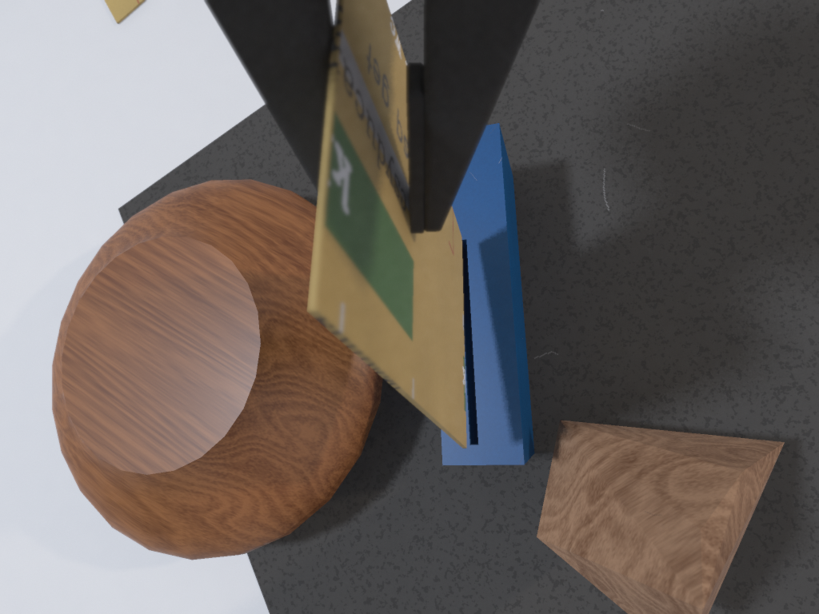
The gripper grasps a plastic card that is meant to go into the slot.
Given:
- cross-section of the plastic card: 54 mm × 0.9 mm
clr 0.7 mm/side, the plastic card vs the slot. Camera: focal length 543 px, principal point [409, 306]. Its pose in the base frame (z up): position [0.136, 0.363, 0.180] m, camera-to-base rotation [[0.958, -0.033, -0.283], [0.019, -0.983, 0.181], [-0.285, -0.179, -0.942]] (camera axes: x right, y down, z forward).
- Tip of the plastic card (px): [462, 335]
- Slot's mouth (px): [468, 338]
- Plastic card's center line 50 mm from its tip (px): [415, 235]
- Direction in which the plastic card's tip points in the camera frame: [0.24, 0.37, 0.90]
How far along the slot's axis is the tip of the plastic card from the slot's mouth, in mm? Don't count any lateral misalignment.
Hard to tell from nearly end-on: probably 4 to 20 mm. A side view would help.
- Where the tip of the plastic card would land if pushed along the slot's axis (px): [471, 341]
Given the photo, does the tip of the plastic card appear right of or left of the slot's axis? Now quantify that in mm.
Right, 1.0 mm
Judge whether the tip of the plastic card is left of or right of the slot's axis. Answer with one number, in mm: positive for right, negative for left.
1.0
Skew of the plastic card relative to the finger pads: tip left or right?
Right
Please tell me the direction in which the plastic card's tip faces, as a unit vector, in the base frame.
[-0.04, -0.19, -0.98]
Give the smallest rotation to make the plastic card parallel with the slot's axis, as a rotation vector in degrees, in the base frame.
[11, -2, 0]
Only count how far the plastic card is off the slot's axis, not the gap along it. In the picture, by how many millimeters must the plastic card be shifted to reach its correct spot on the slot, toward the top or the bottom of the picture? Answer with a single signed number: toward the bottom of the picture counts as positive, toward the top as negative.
-0.8 mm
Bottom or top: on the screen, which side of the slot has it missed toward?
bottom
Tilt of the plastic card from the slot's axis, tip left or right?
Left
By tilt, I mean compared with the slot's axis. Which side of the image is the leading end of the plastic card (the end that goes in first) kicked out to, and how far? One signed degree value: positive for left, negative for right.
2°
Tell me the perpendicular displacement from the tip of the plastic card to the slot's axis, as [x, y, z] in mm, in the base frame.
[-1.0, 0.8, 0.0]
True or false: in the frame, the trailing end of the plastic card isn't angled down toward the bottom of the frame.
True
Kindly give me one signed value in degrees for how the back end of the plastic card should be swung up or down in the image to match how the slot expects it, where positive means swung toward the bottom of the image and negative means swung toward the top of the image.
+11°
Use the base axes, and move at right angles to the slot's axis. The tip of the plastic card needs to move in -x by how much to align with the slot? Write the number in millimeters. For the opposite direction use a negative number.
1.0
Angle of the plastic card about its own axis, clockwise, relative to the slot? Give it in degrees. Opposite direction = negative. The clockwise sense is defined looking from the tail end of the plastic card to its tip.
0
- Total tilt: 11 deg
